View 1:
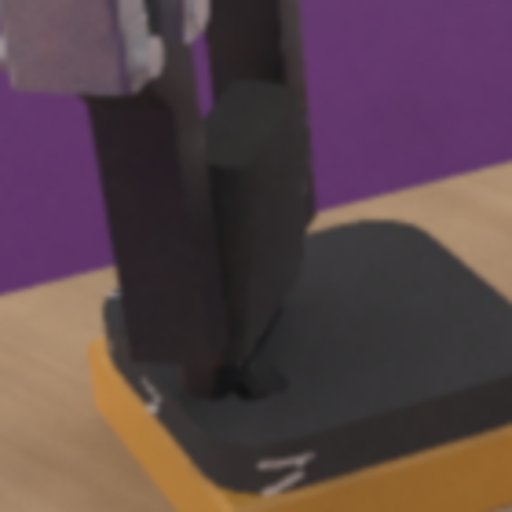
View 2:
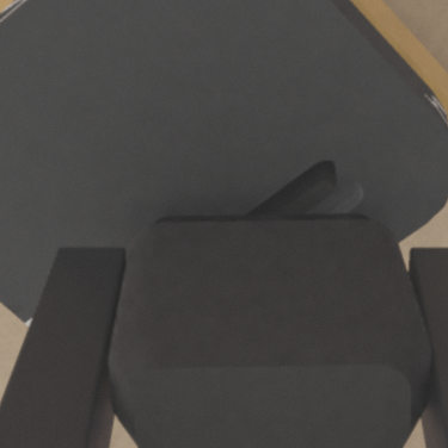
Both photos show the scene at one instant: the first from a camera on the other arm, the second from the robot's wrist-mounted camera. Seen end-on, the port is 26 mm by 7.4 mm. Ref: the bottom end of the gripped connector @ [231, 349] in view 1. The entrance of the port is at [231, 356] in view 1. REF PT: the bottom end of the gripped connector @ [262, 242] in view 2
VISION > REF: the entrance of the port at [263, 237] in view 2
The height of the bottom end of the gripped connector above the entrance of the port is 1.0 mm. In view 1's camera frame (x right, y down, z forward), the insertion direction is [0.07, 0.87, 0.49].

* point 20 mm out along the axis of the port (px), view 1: [215, 220]
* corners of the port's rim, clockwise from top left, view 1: [171, 325], [221, 311], [295, 388], [242, 404]
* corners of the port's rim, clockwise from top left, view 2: [159, 278], [330, 152], [371, 195], [201, 316]
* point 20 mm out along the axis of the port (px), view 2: [263, 353]
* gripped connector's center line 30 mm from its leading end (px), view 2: [271, 390]
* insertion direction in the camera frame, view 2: [0.00, -0.38, 0.92]
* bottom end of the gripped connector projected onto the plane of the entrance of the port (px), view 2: [262, 237]
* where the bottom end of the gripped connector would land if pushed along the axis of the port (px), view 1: [232, 355]
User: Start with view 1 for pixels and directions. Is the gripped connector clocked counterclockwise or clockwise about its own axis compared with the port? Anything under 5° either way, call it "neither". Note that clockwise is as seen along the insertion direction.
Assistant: clockwise
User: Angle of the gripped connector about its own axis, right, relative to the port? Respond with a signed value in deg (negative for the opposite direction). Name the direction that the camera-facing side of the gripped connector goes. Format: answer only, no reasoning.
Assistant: -41
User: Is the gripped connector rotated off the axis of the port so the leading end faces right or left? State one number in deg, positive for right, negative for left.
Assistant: -8
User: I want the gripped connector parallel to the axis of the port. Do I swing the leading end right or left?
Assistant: right
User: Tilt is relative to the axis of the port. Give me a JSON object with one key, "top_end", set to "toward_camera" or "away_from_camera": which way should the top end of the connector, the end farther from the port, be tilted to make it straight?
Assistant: {"top_end": "away_from_camera"}
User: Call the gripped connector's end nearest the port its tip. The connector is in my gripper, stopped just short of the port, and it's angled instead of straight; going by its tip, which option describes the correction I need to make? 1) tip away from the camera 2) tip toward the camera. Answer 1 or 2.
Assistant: 2
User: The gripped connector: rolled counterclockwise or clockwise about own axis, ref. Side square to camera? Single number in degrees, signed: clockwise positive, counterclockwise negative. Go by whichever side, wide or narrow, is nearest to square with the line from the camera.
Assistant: 18
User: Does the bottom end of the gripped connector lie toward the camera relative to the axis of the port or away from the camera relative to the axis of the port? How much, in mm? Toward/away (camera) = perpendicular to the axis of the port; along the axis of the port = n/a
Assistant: 0 mm
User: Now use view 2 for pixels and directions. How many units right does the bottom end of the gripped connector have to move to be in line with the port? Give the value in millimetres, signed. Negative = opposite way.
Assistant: 0
